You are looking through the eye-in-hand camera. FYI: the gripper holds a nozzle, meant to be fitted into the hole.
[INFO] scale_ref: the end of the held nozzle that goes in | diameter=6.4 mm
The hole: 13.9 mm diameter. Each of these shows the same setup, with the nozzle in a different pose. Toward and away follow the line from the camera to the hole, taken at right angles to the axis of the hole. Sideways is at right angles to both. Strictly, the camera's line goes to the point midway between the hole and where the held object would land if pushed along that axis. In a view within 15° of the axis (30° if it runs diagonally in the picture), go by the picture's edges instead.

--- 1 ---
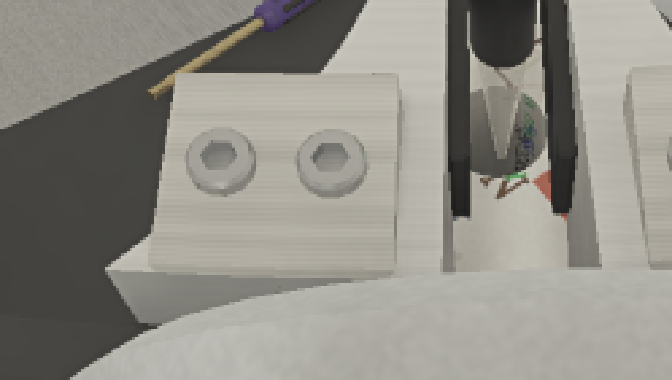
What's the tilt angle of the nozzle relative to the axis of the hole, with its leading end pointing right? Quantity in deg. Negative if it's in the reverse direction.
0
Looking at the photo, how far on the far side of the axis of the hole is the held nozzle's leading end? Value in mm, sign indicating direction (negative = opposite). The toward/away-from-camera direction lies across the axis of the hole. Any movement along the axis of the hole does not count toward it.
-3.9
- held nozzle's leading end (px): [501, 155]
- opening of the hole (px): [496, 131]
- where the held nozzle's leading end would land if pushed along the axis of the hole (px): [501, 156]

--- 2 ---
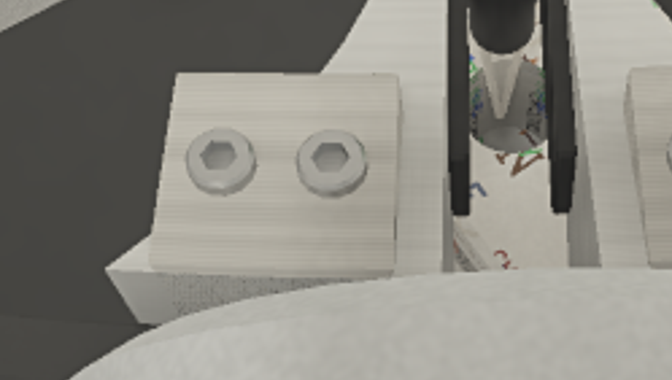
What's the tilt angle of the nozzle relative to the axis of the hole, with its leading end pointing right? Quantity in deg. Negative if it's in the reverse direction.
0
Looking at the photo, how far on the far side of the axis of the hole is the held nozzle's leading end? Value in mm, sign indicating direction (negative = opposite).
-1.5
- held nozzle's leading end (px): [500, 114]
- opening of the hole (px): [511, 105]
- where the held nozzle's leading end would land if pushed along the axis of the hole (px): [500, 115]

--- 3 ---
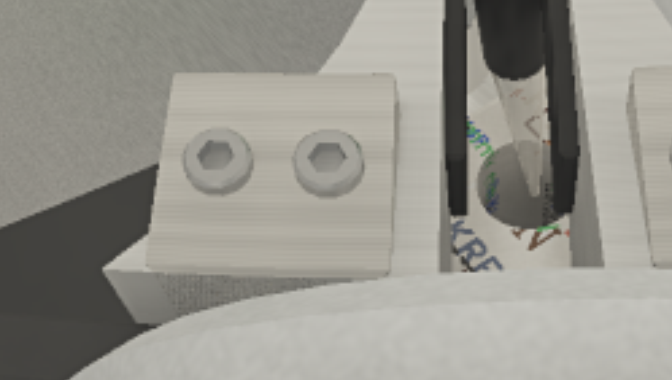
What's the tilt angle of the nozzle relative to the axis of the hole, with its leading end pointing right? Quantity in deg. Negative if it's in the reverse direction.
5
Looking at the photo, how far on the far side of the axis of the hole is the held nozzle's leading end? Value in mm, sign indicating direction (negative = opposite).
-3.4
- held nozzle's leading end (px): [534, 192]
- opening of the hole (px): [527, 183]
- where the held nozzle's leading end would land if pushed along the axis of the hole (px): [534, 206]

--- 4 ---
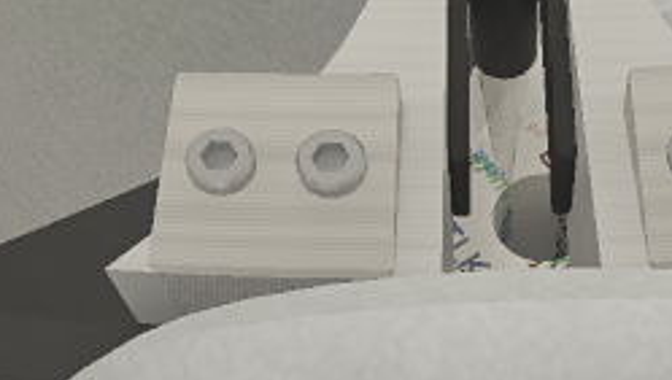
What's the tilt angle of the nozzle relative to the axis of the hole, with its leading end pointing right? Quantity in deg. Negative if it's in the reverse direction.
0
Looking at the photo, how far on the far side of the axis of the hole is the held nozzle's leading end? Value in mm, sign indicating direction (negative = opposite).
-0.4
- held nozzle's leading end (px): [504, 187]
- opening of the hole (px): [542, 217]
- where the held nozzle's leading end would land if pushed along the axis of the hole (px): [504, 218]

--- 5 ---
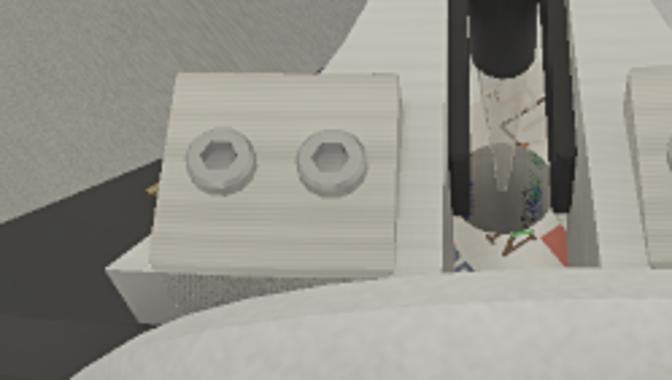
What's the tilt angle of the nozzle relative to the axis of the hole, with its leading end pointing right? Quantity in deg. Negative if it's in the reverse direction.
0
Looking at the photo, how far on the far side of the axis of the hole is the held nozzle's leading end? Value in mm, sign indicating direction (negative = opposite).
0.0
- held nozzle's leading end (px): [502, 187]
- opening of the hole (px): [502, 187]
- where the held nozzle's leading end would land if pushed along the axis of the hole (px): [502, 187]

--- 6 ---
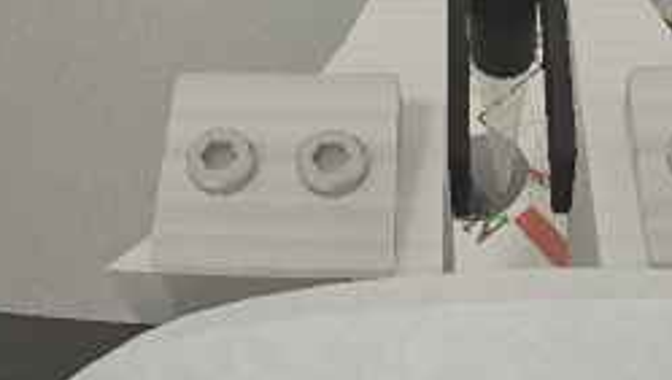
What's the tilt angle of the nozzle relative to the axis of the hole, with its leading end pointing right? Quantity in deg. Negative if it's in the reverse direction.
-15
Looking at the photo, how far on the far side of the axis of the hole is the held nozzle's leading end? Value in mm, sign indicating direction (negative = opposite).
-5.1
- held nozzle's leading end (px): [502, 187]
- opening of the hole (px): [478, 177]
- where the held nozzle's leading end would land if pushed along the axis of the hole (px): [507, 194]

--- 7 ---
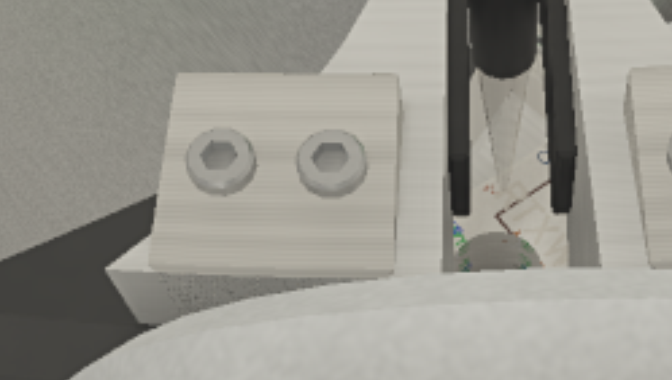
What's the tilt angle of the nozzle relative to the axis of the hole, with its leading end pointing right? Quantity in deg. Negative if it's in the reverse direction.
0
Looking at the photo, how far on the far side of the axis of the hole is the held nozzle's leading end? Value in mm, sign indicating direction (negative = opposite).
-0.4
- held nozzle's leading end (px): [503, 187]
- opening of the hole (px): [496, 271]
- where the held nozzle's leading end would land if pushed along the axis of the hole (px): [503, 274]

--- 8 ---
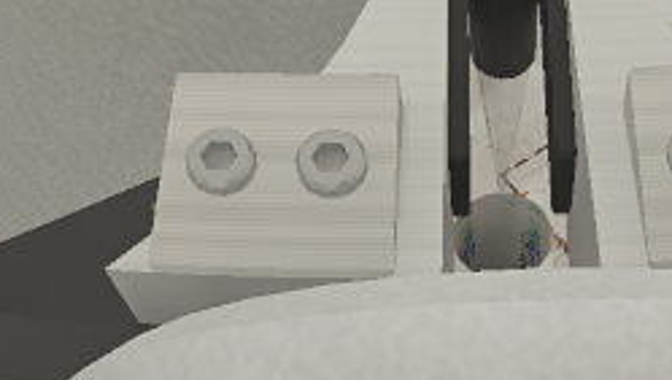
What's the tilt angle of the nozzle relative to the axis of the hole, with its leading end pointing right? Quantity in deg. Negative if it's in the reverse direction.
0
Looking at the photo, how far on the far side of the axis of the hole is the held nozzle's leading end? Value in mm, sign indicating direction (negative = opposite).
1.9
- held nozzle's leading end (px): [502, 187]
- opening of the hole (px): [502, 235]
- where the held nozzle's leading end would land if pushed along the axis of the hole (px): [502, 223]
